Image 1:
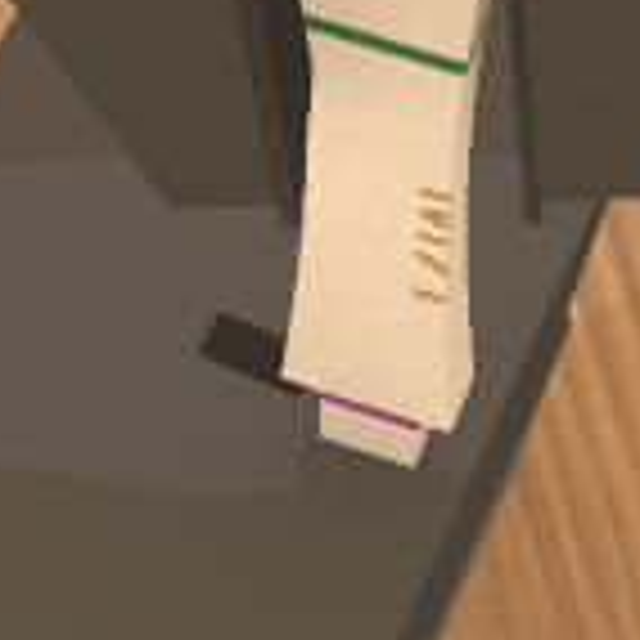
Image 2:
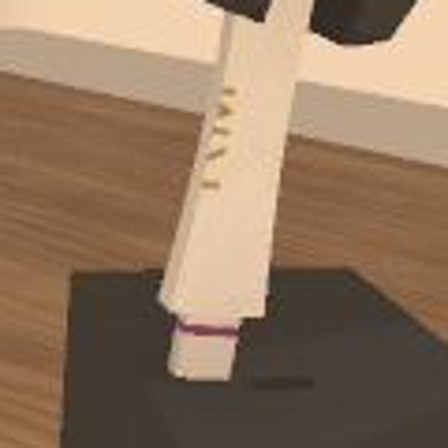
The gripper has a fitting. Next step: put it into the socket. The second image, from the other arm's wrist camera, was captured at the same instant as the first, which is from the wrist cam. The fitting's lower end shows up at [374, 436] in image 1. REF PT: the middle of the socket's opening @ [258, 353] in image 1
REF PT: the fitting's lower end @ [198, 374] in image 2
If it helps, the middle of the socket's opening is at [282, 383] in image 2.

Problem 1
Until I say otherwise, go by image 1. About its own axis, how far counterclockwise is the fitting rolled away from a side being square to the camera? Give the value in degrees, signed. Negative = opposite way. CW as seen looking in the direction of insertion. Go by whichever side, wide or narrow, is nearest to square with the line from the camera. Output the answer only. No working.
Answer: -18
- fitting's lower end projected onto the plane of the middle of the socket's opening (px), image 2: [198, 378]
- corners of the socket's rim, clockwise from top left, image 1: [218, 309], [320, 353], [298, 398], [195, 353]
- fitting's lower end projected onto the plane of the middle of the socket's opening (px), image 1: [373, 439]

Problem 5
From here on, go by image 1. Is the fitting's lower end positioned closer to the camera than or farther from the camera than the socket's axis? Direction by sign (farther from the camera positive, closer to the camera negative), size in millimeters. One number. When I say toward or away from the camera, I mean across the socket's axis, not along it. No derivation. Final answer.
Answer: -3.4

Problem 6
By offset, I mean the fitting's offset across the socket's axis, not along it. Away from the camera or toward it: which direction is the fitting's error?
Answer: Toward the camera.
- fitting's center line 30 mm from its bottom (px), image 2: [260, 47]
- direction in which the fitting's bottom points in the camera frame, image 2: [-0.18, 0.97, 0.15]

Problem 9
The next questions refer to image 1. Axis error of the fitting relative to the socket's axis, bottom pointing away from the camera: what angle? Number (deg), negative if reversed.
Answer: -2
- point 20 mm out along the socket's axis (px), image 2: [302, 167]
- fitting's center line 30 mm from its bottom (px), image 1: [390, 102]
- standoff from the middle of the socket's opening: 0.4 mm
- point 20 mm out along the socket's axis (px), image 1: [294, 156]

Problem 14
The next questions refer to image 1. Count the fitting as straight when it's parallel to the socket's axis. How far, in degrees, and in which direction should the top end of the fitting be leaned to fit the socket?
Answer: 6° to the right
